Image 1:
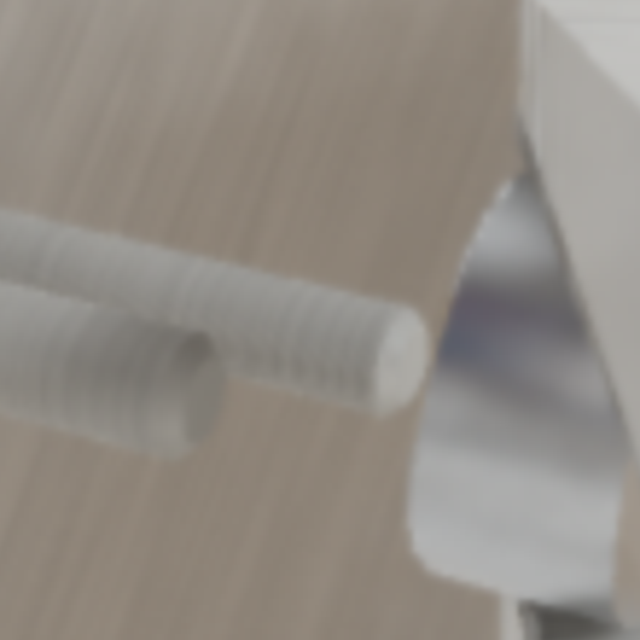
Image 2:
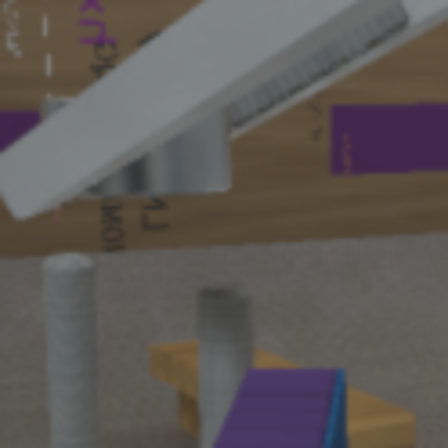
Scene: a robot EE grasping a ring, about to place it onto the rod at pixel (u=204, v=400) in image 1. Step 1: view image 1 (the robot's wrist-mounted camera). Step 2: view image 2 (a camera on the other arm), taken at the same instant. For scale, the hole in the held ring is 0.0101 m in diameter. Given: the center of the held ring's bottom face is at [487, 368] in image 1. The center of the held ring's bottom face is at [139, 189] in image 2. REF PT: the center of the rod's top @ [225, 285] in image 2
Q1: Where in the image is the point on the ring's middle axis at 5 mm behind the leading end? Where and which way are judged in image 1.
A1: [582, 394]

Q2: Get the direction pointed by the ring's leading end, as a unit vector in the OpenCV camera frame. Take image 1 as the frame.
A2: [-0.90, -0.26, 0.36]

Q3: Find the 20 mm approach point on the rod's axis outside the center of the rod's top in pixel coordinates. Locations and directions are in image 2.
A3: [221, 108]

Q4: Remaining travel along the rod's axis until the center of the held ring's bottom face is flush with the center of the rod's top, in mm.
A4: 10.4 mm

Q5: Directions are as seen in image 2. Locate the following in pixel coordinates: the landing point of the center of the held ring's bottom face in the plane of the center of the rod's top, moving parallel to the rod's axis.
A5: [142, 278]

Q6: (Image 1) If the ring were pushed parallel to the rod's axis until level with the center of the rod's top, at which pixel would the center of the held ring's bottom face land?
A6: [301, 322]

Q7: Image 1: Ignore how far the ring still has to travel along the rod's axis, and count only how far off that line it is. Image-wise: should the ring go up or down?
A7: Down

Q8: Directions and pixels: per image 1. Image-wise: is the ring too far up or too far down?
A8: Too far up

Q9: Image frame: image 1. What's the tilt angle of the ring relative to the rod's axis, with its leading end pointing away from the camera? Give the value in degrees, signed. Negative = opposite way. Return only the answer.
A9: -3

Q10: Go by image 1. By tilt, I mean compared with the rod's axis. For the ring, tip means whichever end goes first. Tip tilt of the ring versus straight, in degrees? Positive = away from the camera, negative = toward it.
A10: -3°

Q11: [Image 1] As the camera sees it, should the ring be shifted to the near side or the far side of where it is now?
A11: the near side

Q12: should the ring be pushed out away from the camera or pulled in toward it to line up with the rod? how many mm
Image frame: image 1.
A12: pulled in toward the camera, 9.5 mm
